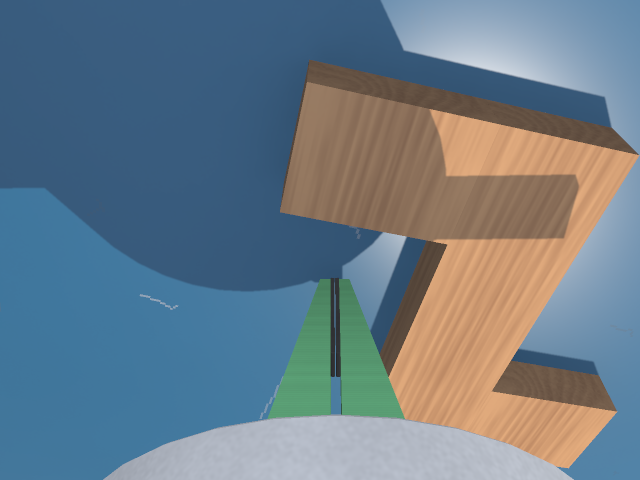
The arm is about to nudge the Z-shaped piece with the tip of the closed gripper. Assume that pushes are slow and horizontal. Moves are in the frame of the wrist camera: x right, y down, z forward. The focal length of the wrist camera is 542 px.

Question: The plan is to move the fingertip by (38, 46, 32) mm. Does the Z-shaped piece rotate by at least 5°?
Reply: Yes.

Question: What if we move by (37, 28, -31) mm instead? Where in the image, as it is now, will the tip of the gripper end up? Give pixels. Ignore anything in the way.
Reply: (526, 444)

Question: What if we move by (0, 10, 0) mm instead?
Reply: (334, 328)

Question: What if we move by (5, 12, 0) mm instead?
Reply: (355, 338)
